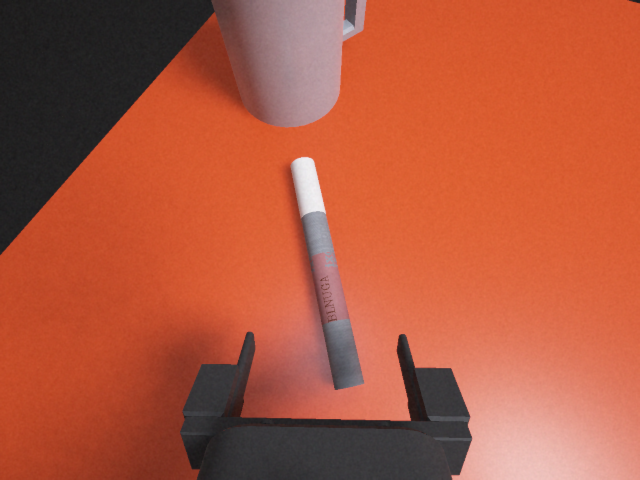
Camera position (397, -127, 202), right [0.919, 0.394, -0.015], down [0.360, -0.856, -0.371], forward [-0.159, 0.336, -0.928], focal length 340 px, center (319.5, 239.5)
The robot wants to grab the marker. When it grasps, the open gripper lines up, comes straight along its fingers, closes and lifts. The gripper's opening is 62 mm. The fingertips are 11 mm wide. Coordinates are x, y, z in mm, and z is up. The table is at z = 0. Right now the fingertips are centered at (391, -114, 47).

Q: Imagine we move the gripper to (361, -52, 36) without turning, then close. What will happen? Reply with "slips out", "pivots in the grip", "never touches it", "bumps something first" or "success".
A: never touches it
